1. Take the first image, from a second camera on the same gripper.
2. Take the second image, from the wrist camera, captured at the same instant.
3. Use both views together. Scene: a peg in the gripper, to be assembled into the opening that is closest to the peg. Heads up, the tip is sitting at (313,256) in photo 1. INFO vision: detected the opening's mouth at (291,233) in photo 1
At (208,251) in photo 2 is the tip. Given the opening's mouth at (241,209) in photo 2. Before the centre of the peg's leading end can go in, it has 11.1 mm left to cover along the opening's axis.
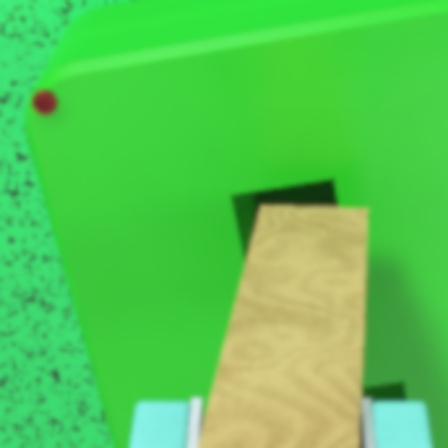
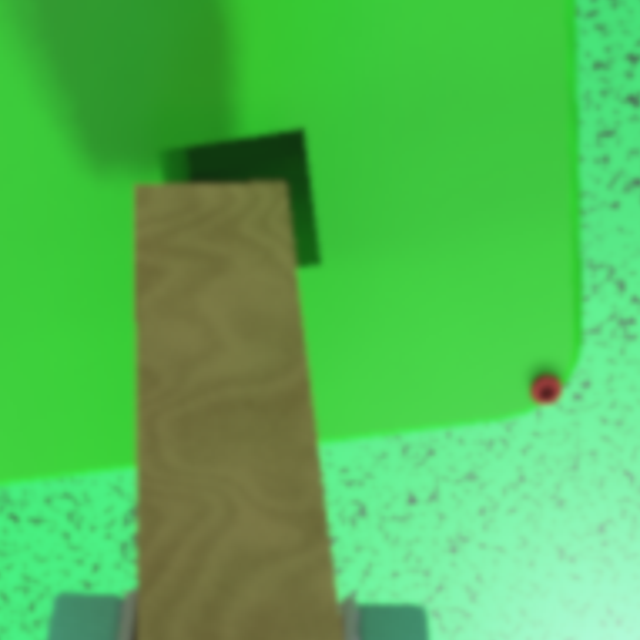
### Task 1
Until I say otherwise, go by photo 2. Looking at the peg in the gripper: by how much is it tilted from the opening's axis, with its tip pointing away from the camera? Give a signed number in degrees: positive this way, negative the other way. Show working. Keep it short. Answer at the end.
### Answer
If it were straight, the peg would be seen about 26° from end-on
It's seen about 30° from end-on
Its back end leans 30 - 26 = 4° farther from the camera, so its tip points closer to the camera
Answer: -4
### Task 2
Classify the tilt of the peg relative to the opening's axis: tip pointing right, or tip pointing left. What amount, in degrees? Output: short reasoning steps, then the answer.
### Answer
Tip at (208,251)
50 mm back along its center line: (223,498)
If it were straight, that would be at (196,465)
The difference has a component of 27.9 px right
At about 9.51 px/mm, that's 27.9 / 9.51 = 2.9 mm
Its back end leans asin(2.9 / 50) = 3° that way, so its tip points left
Answer: left, 3 deg
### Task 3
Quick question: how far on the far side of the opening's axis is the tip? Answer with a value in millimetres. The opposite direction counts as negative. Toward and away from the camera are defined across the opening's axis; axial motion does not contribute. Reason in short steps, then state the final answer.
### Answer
Photo 2: tip at (208,251), opening at (241,209)
Photo 1: tip at (313,256), opening at (291,233)
Let g be the gap along the axis, d the offset away from photo 2's camera, and s the offset to the right in photo 2
s ≈ -4.1 mm
In photo 2 it looks 5.1 mm out along the axis: 0.41 g + 0.91 d + 0.02 s = 5.1
In photo 1 it looks 4.0 mm out along the axis: 0.42 g - 0.91 d = 4.0
Solving: g = 11.1 mm, d = 0.7 mm
Answer: 0.7
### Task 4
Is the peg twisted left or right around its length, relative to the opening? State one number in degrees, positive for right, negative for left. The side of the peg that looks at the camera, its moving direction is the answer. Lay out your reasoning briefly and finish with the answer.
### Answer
Across its tip, its midline runs from (134,252) to (281,250)
Matched to the opening, that would run from (135,263) to (280,239)
So it's rolled about 10° right
Answer: 10
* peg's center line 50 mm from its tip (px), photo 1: (296,383)
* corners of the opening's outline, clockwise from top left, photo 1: (230,194), (334,178), (350,271), (249,286)
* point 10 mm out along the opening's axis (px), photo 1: (290,257)
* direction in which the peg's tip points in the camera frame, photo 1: [0.07, -0.38, 0.92]
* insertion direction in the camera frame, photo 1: [0.01, -0.46, 0.89]
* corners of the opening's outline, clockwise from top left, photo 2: (157,150), (304,127), (322,265), (181,285)
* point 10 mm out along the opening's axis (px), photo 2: (240,243)
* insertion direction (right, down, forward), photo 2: [0.05, -0.65, 0.76]
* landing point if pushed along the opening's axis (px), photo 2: (210,213)
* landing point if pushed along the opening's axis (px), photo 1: (313,230)
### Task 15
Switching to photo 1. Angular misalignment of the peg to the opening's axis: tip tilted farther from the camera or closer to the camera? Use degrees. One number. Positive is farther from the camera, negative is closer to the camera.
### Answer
5
